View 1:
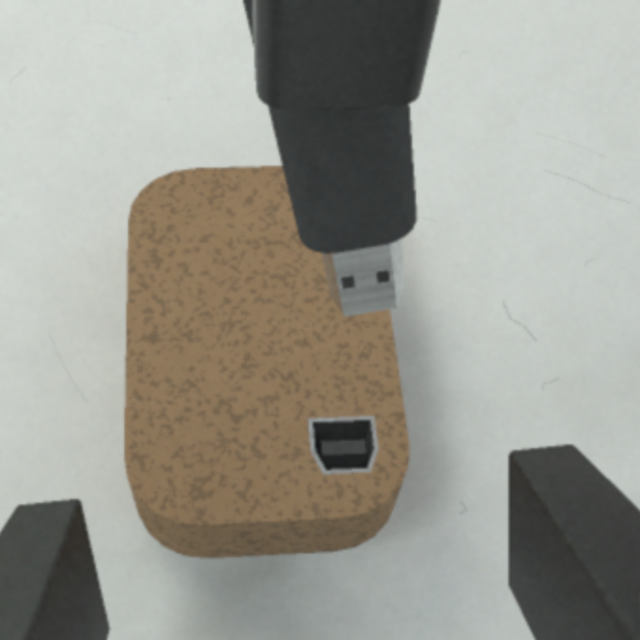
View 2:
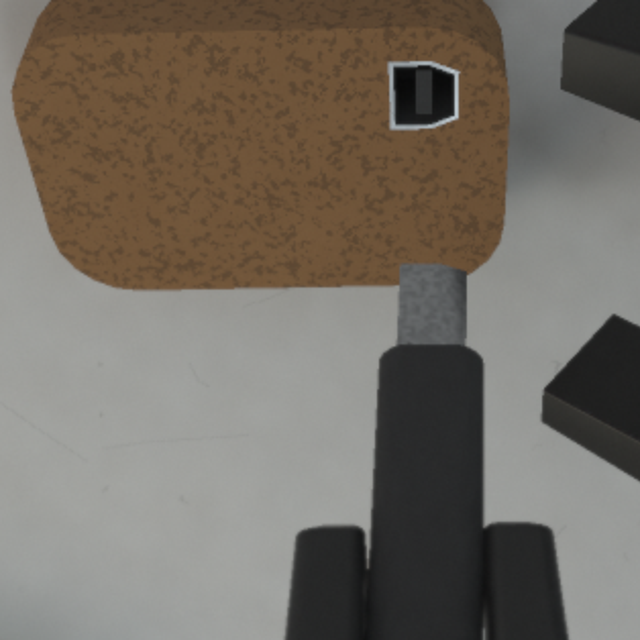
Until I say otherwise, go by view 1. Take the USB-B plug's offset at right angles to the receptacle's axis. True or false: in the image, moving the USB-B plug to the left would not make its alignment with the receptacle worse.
False

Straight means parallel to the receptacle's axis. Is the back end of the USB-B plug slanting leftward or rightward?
It slants leftward.

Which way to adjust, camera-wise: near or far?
Far.

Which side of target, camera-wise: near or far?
Near.
